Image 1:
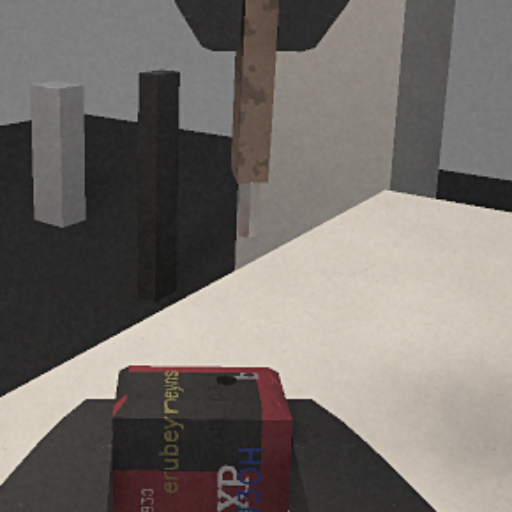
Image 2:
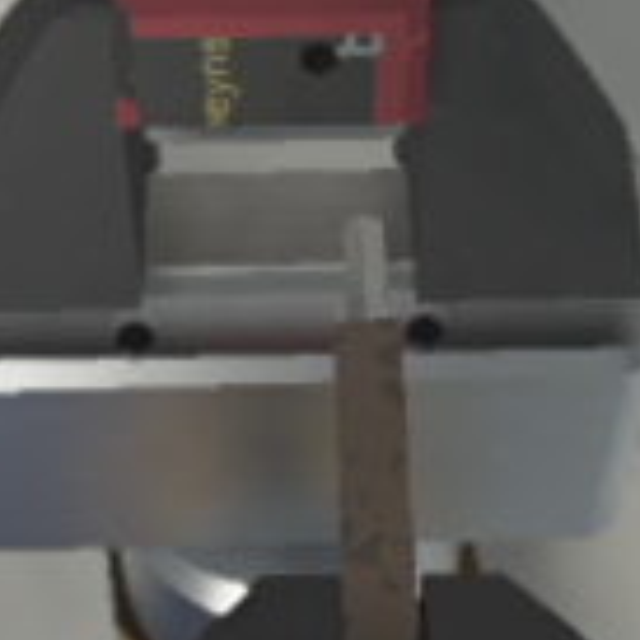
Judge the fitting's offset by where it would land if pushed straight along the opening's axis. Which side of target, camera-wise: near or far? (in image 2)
Near.
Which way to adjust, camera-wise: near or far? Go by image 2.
Far.
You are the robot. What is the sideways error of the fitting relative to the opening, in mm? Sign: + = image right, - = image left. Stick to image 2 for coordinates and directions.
+3 mm
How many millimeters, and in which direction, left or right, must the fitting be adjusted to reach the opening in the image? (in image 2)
3 mm, left
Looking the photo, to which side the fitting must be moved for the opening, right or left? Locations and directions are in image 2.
Left
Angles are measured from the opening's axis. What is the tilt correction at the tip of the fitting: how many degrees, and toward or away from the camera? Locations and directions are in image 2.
13° away from the camera
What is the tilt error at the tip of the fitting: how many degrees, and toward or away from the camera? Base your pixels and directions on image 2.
13° toward the camera
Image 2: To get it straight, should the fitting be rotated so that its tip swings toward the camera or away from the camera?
Away from the camera
